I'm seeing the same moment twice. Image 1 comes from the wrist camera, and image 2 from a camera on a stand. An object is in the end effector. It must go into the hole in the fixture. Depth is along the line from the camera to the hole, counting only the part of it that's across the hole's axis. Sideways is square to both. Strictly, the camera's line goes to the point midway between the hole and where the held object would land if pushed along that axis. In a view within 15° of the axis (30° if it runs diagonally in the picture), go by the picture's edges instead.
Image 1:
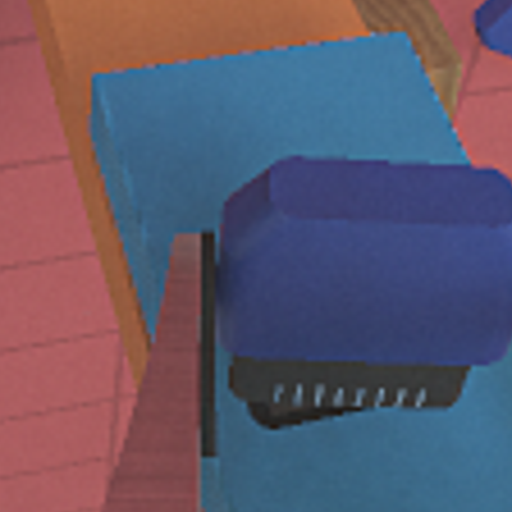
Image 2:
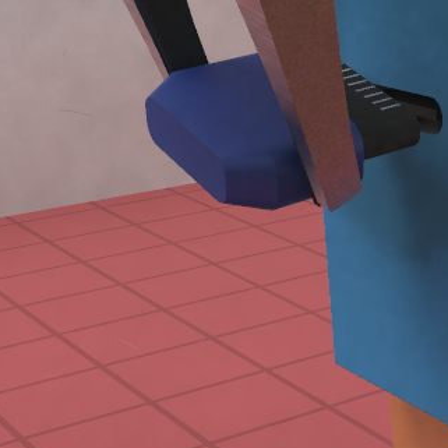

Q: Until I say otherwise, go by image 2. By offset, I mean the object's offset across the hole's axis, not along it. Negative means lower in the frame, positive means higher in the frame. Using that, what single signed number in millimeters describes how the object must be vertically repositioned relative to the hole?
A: -1.8 mm
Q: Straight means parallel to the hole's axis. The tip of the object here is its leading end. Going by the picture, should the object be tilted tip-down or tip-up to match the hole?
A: tip-down
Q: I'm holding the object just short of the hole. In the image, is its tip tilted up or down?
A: Up
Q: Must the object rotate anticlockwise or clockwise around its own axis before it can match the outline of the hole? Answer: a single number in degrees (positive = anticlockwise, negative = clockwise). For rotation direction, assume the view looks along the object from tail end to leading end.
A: 17
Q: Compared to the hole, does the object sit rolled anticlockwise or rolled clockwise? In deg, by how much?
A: Clockwise, 17°
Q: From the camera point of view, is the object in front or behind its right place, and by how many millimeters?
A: In front, 4.2 mm
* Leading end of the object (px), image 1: (345, 386)
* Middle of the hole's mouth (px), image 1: (356, 388)
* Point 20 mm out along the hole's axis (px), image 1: (391, 299)
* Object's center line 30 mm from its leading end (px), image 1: (389, 214)
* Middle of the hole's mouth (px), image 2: (395, 106)
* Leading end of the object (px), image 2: (372, 99)
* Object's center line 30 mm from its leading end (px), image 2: (204, 143)
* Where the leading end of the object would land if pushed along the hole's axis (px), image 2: (407, 93)
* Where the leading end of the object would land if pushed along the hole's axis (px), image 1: (334, 413)
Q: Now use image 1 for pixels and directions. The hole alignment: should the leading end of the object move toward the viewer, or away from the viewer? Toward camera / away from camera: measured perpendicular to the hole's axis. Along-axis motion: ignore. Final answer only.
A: Away
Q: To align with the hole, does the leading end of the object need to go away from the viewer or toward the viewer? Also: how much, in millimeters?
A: Away, 4.4 mm
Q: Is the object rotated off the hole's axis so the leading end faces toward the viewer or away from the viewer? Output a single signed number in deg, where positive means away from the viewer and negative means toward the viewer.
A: -4
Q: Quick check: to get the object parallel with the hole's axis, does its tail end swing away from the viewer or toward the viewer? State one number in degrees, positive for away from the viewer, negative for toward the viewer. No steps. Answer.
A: -4
